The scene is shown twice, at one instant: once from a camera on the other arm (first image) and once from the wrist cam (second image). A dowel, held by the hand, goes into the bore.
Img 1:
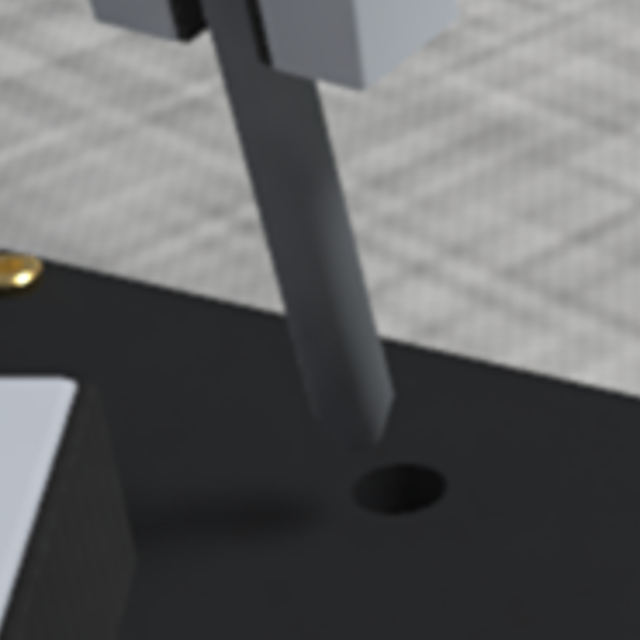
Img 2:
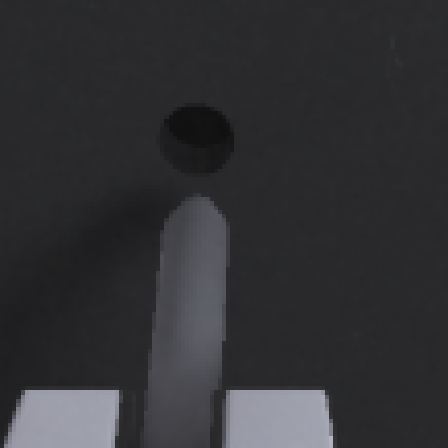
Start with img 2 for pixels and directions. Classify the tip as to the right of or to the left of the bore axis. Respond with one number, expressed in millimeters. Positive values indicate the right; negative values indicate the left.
0.9
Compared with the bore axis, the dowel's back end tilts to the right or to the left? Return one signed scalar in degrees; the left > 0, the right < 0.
-1
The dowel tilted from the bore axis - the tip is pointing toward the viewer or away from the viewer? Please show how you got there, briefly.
If it were straight, the dowel would be seen about 26° from end-on
It's seen about 35° from end-on
Its back end leans 35 - 26 = 9° away from the viewer, so its tip points toward the viewer
Answer: toward
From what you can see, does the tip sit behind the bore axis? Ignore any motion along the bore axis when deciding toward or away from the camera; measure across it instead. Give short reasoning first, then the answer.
Img 2: tip at (198, 208), bore at (196, 140)
Img 1: tip at (361, 438), bore at (399, 489)
Let g be the gap along the axis, d the offset away from img 2's camera, and s the offset to the right in img 2
s ≈ 0.9 mm
In img 2 it looks 6.4 mm out along the axis: 0.4 g + 0.92 d - 0.01 s = 6.4
In img 1 it looks 4.1 mm out along the axis: 0.85 g - 0.35 d - 0.4 s = 4.1
Solving: g = 6.9 mm, d = 4.0 mm
Answer: yes
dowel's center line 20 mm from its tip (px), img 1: (305, 220)
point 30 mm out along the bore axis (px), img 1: (361, 138)
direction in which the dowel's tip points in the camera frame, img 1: [0.09, 0.76, 0.65]
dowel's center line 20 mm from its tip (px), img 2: (187, 340)
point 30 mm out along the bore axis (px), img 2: (179, 285)
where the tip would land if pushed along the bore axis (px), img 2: (201, 178)
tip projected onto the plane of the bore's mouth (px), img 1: (370, 514)
